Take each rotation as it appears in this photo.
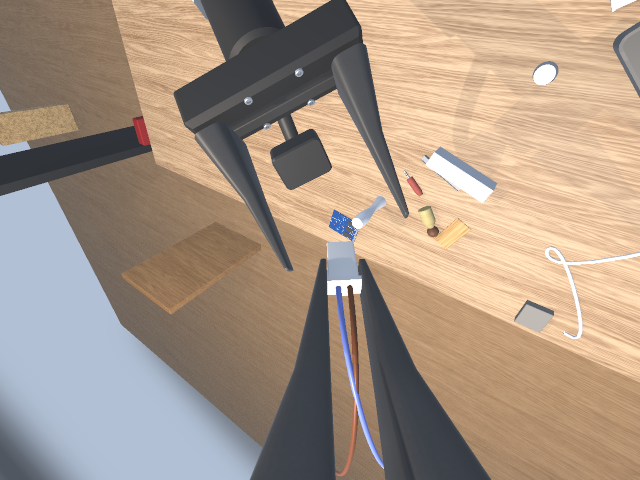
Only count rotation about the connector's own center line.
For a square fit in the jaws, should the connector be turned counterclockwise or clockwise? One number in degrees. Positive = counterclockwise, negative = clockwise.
-4.9

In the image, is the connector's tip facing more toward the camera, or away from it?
Away
